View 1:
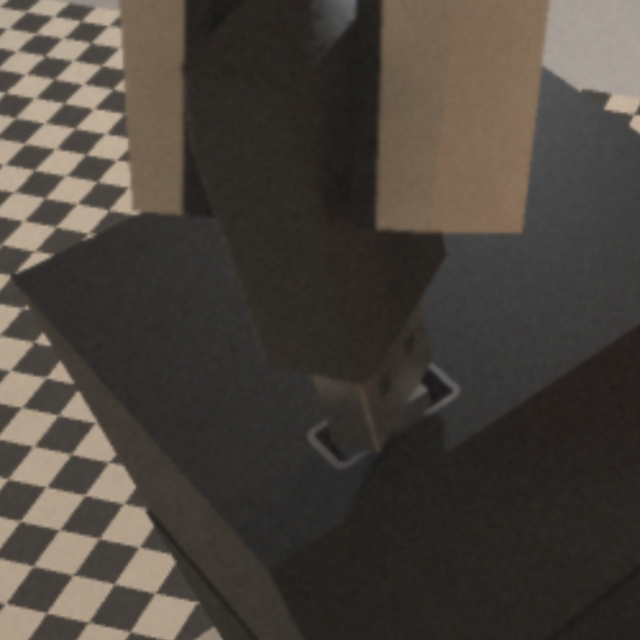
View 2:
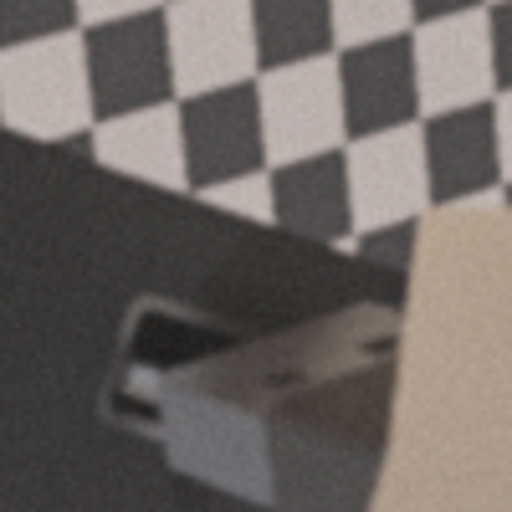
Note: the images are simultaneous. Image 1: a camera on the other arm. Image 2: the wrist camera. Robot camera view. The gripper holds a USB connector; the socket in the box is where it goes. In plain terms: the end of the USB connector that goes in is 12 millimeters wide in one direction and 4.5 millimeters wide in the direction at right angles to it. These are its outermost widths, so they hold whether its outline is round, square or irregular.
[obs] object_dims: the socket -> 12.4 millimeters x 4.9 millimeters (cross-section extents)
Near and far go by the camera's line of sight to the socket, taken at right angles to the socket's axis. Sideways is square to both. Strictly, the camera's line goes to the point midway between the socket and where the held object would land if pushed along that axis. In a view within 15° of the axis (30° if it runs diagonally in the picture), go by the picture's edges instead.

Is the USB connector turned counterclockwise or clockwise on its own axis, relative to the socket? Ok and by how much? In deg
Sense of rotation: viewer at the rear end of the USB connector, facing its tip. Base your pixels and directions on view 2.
counterclockwise, 32.0 degrees
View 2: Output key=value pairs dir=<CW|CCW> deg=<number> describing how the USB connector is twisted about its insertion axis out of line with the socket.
dir=CCW deg=32.0
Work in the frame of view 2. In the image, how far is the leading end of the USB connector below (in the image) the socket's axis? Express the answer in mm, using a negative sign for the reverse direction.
-1.0
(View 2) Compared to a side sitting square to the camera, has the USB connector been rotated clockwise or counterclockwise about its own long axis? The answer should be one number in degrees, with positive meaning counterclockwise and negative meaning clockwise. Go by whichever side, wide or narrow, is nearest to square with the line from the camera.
34.2
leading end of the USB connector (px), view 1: (384, 400)
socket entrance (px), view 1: (385, 413)
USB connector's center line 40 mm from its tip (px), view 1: (288, 28)
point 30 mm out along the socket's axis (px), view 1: (302, 168)
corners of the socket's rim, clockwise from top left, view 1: (312, 434), (425, 364), (455, 392), (341, 465)
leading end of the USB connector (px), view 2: (268, 382)
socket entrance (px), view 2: (225, 389)
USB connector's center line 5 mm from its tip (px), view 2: (332, 406)
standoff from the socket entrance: 2.7 mm
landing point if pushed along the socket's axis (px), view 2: (233, 368)
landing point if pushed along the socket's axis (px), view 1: (390, 419)
